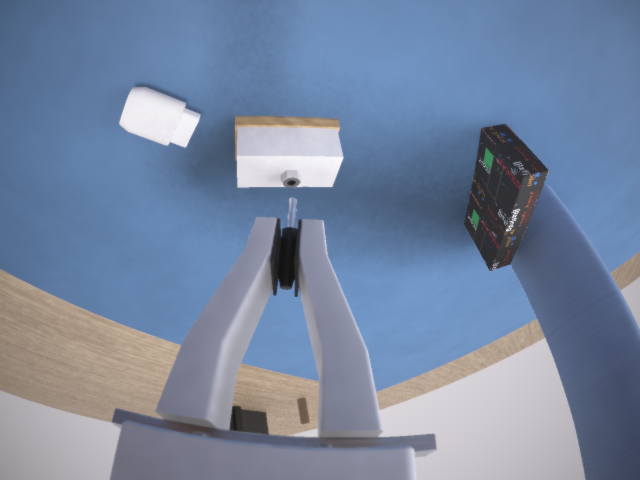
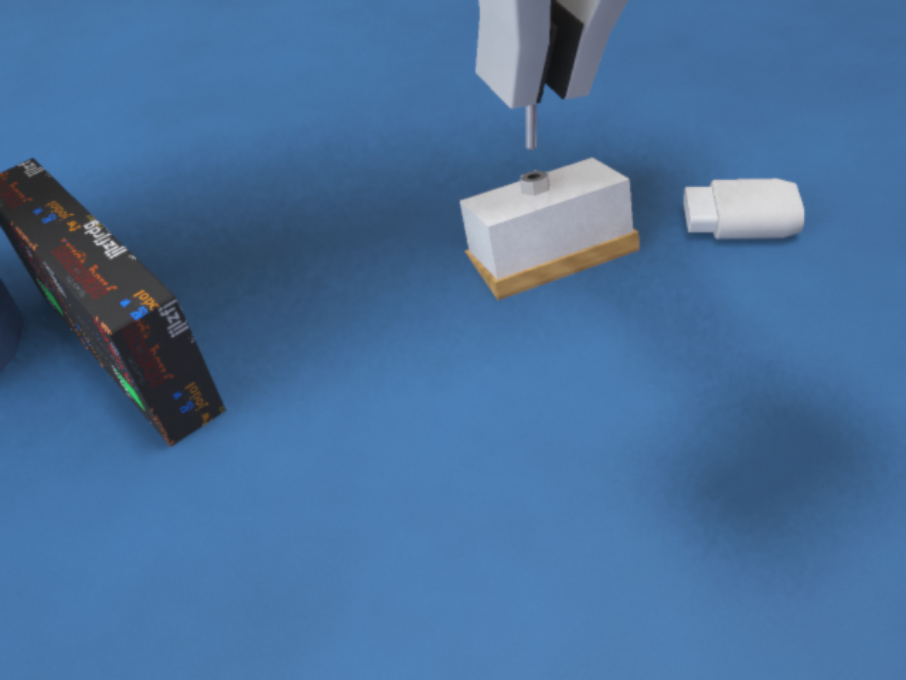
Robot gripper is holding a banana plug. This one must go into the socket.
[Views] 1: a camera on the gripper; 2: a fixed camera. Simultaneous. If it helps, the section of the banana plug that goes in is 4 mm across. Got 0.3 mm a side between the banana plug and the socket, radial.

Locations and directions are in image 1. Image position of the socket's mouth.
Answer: (291, 182)

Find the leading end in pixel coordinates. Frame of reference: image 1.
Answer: (293, 198)

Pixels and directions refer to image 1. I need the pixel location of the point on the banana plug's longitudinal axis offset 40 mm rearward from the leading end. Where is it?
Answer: (286, 274)

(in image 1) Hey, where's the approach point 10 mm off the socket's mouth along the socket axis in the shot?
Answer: (293, 198)

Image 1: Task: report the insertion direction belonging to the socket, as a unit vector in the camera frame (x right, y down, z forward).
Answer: [-0.13, -0.89, 0.43]

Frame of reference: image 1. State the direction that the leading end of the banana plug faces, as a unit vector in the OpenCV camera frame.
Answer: [0.04, -0.90, 0.43]

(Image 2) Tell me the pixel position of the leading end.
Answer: (530, 148)

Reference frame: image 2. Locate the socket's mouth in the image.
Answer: (533, 176)

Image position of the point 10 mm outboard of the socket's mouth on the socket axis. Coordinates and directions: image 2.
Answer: (530, 149)

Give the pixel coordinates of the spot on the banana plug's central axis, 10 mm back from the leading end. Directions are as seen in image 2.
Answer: (530, 118)

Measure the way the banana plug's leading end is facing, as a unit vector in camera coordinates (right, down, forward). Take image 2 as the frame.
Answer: [0.04, 0.88, 0.47]

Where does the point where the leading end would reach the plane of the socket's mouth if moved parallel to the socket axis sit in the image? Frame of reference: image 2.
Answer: (534, 177)

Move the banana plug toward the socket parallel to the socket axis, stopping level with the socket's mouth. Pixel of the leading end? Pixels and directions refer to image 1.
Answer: (291, 182)

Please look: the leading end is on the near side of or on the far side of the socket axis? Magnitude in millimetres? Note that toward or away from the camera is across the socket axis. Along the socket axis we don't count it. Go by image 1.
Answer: Near side, 0.6 mm

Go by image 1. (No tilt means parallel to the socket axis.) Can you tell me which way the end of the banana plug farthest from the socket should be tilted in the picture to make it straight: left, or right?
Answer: Right

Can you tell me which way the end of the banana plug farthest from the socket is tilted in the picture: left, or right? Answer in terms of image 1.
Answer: Left
